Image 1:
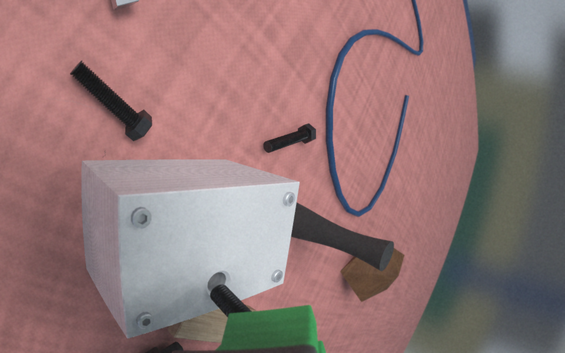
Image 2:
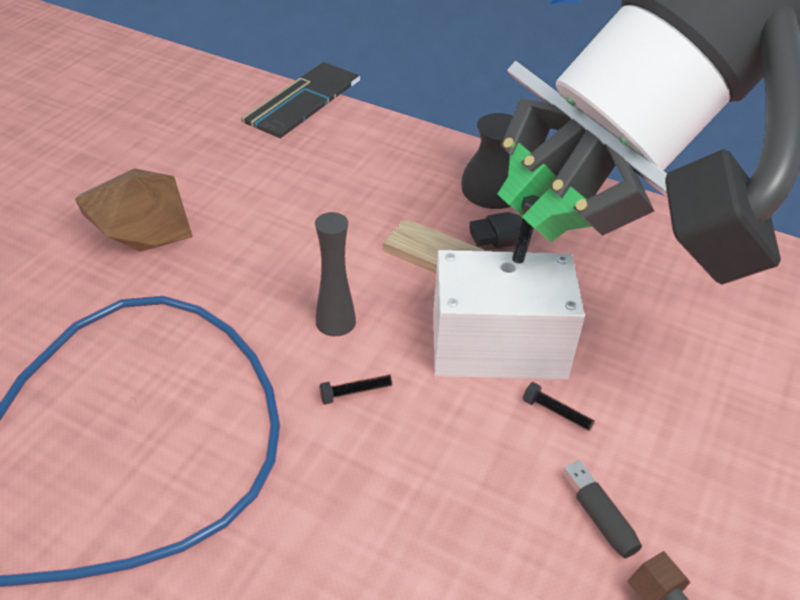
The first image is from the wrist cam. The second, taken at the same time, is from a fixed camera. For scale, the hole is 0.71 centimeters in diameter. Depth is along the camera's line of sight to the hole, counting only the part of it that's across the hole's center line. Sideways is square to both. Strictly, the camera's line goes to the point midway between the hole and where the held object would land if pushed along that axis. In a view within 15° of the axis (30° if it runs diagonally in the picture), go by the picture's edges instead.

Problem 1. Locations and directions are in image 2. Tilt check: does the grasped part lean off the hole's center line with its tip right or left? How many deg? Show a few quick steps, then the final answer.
Tip at (517, 260)
30 mm back along its center line: (533, 206)
If it were straight, that would be at (526, 208)
The difference has a component of 6.3 px right
At about 2.34 px/mm, that's 6.3 / 2.34 = 2.7 mm
Its rear end leans asin(2.7 / 30) = 5° that way, so its tip points left
Answer: 5° left
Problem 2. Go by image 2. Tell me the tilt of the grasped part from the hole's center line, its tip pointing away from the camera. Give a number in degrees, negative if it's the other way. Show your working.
If it were straight, the grasped part would be seen about 48° from end-on
It's seen about 53° from end-on
Its rear end leans 53 - 48 = 5° away from the camera, so its tip points toward the camera
Answer: -5
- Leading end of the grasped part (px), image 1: (218, 292)
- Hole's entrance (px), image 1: (218, 283)
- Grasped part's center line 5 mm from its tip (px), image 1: (227, 302)
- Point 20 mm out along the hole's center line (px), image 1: (264, 316)
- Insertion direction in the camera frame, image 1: [-0.73, -0.22, 0.64]
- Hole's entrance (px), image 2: (508, 266)
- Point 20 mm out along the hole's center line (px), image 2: (513, 233)
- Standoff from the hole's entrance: 4.8 mm
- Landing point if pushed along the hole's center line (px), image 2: (516, 267)
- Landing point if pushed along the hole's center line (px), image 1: (208, 284)
